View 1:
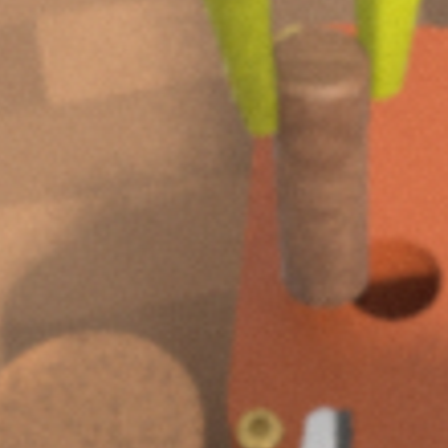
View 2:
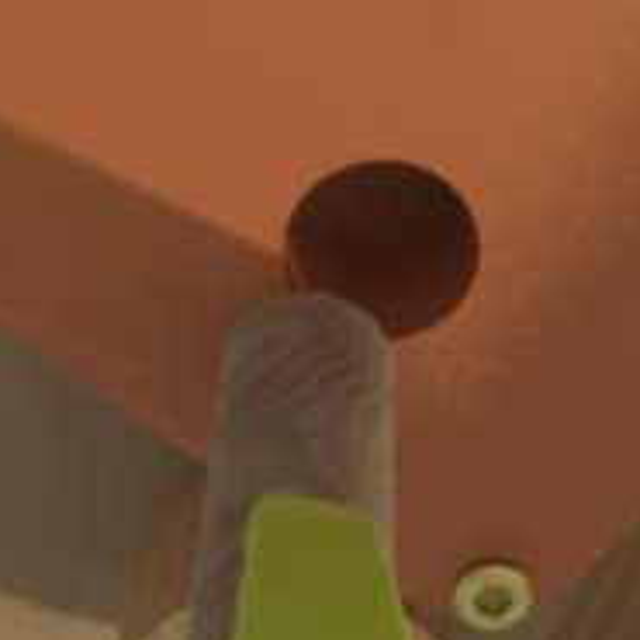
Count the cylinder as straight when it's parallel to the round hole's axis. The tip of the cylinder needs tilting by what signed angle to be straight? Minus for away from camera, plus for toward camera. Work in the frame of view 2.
+2°

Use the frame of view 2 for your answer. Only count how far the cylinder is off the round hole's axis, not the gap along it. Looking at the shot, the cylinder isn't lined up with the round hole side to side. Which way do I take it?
Right

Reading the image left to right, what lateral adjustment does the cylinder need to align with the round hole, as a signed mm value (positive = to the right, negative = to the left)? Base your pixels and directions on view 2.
+6 mm

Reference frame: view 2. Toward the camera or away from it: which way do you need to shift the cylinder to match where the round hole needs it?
Toward

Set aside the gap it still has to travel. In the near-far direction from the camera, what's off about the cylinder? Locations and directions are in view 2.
It's too far from the camera.

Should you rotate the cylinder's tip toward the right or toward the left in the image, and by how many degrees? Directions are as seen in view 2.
Toward the left, 2°
